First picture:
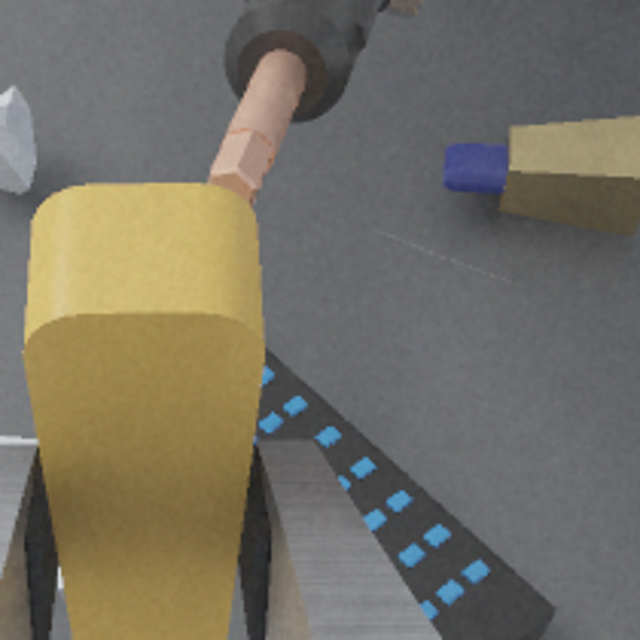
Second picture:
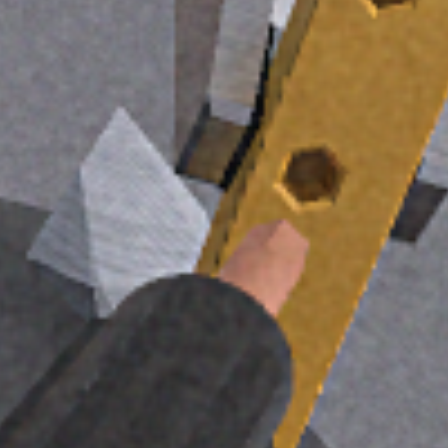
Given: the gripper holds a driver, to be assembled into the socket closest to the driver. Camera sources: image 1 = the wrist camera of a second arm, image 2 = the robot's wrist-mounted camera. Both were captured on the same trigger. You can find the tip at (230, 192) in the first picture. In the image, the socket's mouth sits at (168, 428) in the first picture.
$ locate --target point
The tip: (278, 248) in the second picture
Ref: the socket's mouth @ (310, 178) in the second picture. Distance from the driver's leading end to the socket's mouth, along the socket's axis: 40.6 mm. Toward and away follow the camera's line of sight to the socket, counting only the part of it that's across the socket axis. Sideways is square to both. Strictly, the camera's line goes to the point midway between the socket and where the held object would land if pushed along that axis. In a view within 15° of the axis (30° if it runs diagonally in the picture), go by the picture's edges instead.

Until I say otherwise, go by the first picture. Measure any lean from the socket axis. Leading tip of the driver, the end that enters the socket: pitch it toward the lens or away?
Away

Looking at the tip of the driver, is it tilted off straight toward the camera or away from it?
Toward

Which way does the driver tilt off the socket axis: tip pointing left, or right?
left

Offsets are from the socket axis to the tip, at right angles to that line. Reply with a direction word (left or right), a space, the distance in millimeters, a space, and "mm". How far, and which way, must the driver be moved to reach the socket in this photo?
left 9 mm

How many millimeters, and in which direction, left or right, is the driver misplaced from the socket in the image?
9 mm, right
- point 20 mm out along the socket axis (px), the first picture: (167, 305)
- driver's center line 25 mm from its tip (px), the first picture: (270, 99)
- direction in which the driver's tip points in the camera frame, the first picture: [-0.31, 0.76, -0.57]
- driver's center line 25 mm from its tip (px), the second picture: (222, 329)
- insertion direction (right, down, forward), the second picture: [0.05, -0.49, 0.87]
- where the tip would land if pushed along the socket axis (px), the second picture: (250, 158)
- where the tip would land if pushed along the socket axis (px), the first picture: (240, 426)

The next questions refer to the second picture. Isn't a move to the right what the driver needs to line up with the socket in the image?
Yes

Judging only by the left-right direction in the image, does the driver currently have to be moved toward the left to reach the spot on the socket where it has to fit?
No

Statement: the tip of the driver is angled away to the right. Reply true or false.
true

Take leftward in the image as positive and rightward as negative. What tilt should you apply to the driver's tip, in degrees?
19°
